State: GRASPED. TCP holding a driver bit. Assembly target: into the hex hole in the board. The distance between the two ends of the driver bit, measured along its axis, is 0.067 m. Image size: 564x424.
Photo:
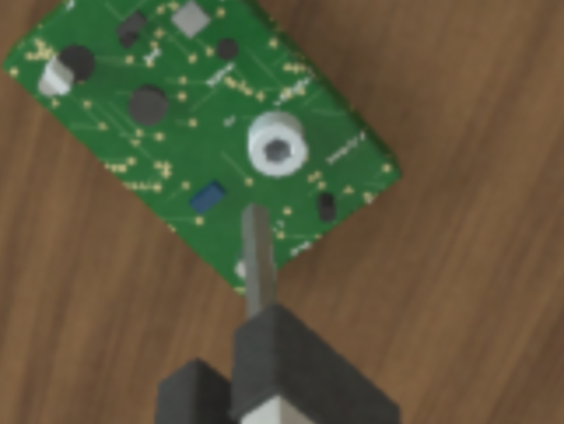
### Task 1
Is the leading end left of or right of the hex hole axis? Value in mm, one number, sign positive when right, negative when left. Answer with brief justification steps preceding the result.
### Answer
Leading end at [255, 215], hex hole at [278, 151]
Gap along the axis ≈ 18.3 mm
Pushed straight in, it lands at [253, 172]
Its miss has a component of 25.4 px left
Scale that way ≈ 5.29 px/mm
Offset = 25.4 / 5.29 = 4.8 mm
So: -4.8
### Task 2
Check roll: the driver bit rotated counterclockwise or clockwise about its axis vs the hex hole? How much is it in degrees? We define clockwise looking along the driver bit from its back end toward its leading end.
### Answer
Can't tell exactly from this view: somewhere between 13° clockwise and 19° counterclockwise. I'd look again from closer, or from another side.
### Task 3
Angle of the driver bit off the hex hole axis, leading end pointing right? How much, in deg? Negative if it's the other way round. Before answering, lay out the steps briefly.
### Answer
Leading end at [255, 215]
30 mm back along its center line: [262, 303]
If it were straight, that would be at [258, 302]
The difference has a component of 3.8 px right
At about 6.44 px/mm, that's 3.8 / 6.44 = 0.6 mm
Its back end leans asin(0.6 / 30) = 1° that way, so its leading end points left
So: -1
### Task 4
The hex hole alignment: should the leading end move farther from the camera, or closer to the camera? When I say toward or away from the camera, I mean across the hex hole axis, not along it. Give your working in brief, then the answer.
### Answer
Leading end at [255, 215], hex hole at [278, 151]
Gap along the axis ≈ 18.3 mm
Pushed straight in, it lands at [253, 172]
Its miss has a component of 19.2 px farther from the camera
Scale that way ≈ 4.78 px/mm
Offset = 19.2 / 4.78 = 4.0 mm
So: closer
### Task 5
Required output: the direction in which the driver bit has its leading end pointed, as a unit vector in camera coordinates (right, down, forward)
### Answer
[-0.05, -0.61, 0.79]
